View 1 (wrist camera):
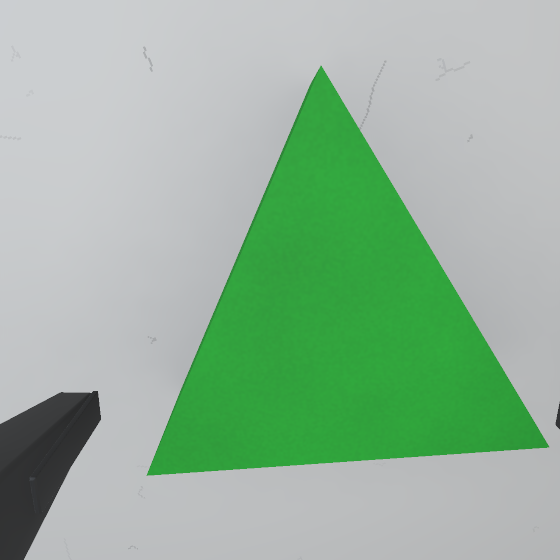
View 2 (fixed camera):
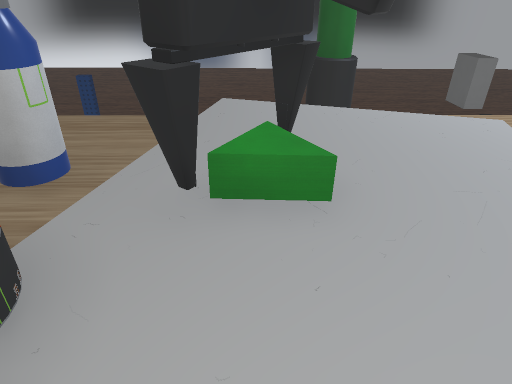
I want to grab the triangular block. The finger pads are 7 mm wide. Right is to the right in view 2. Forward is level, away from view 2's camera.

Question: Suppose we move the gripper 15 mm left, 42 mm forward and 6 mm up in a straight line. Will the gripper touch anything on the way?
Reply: No
